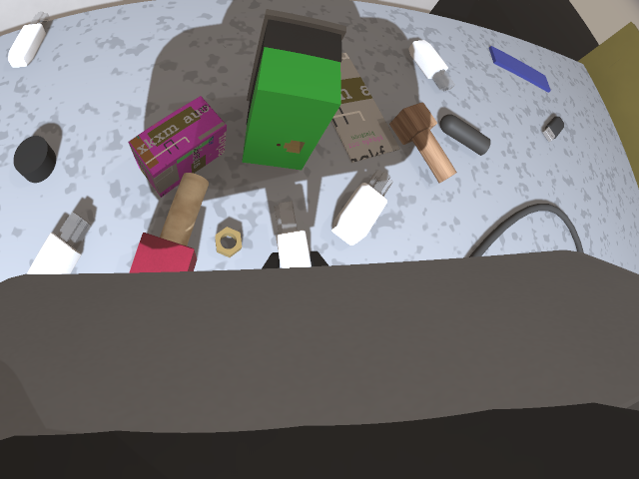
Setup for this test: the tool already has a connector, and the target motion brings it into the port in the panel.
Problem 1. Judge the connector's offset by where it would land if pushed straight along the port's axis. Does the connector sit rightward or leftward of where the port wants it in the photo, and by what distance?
Leftward, 3 mm
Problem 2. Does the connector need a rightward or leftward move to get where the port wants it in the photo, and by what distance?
Rightward, 3 mm
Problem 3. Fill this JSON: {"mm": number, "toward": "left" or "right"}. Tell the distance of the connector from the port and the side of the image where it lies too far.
{"mm": 3, "toward": "left"}
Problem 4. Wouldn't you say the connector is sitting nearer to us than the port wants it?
No
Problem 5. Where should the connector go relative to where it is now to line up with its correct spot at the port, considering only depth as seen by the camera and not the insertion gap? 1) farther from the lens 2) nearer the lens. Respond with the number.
2
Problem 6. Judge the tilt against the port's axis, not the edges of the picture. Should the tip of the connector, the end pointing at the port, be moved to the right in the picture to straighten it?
Yes
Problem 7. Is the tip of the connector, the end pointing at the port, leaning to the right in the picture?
No
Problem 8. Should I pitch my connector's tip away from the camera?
Yes.
